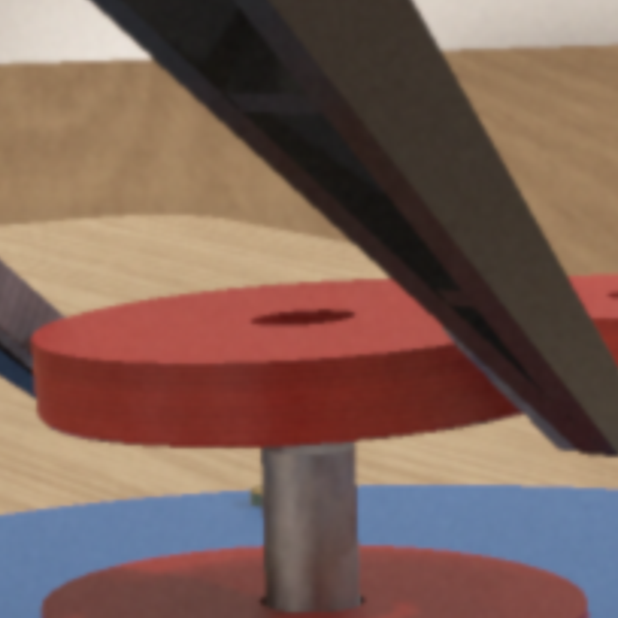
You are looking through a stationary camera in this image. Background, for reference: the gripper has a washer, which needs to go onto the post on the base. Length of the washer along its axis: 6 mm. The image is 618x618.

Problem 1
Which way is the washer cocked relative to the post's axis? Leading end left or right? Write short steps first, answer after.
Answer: Leading end at x=308, y=397
10 mm back along its center line: x=299, y=271
If it were straight, that would be at x=305, y=271
The difference has a component of 6.0 px left
At about 12.79 px/mm, that's 6.0 / 12.79 = 0.5 mm
Its back end leans asin(0.5 / 10) = 3° that way, so its leading end points right
Final answer: right

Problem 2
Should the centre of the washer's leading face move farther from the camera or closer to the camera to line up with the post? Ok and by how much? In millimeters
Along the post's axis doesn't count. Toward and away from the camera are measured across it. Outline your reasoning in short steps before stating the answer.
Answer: Leading end at x=308, y=397, post at x=308, y=445
Gap along the axis ≈ 3.7 mm
Pushed straight on, it lands at x=310, y=444
Its miss has a component of 1.3 px farther from the camera
Scale that way ≈ 2.28 px/mm
Offset = 1.3 / 2.28 = 0.6 mm
Final answer: closer, 0.6 mm
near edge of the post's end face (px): x=308, y=454
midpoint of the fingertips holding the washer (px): x=324, y=402
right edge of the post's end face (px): x=355, y=445
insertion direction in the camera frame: [0.03, 1.00, 0.04]
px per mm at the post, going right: 12.8
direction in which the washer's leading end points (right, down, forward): [0.08, 1.00, 0.04]
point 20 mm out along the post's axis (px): x=301, y=192
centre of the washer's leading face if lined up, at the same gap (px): x=306, y=399
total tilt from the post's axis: 3 degrees
